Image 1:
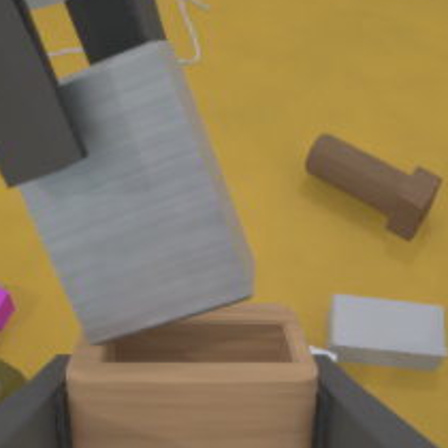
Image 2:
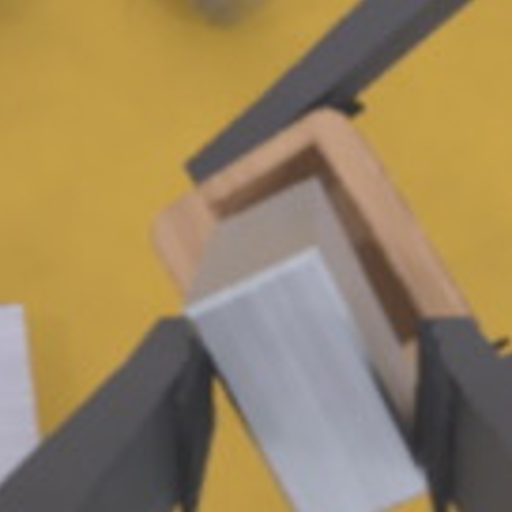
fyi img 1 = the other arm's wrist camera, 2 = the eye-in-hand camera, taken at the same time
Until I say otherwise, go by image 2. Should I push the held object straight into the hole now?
No. Swing the held object's tail end 10.5° left and 17.7° up in the image, pivoting on its leading end. Turn it 6.6° counterclockwise, as seen from its tail end. Shift the held object 5 mm up in the image. Then guide it straight in.
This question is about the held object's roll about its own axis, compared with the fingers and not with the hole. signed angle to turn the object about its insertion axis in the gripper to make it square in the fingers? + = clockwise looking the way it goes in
+26.2°
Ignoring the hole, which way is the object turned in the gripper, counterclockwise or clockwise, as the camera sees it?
It's turned counterclockwise in the gripper.
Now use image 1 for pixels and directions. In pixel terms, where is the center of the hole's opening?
(198, 340)
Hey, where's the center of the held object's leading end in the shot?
(176, 307)
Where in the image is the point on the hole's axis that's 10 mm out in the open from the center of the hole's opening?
(198, 296)
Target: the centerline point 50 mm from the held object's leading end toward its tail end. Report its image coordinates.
(87, 91)
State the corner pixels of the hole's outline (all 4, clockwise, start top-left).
(113, 321), (281, 321), (294, 361), (102, 361)
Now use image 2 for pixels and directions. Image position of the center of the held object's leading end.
(313, 294)
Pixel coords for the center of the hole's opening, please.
(318, 266)
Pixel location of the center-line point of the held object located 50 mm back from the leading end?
(312, 395)
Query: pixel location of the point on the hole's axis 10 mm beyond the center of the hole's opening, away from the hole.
(306, 262)
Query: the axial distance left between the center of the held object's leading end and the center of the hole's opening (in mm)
7 mm
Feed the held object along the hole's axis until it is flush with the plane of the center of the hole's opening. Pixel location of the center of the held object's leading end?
(320, 295)
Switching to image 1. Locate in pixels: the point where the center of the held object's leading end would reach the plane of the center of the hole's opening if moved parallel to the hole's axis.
(177, 335)
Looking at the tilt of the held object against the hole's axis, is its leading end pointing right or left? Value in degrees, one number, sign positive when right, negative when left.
20.7
